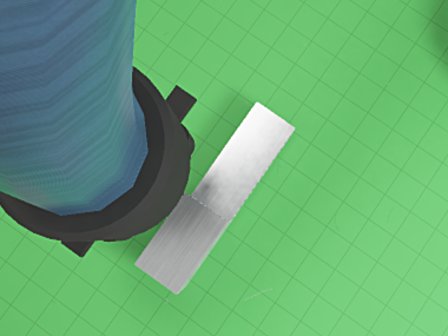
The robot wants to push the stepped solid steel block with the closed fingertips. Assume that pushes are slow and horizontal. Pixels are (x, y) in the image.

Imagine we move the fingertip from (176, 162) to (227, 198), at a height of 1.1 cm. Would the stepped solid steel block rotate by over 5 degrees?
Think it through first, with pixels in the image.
In the image, it goes mostly right.
The center of mass is at (205, 214).
The push's line passes above the center of mass.
Pushing right, above the center of mass, turns it clockwise.
Answer: Yes.
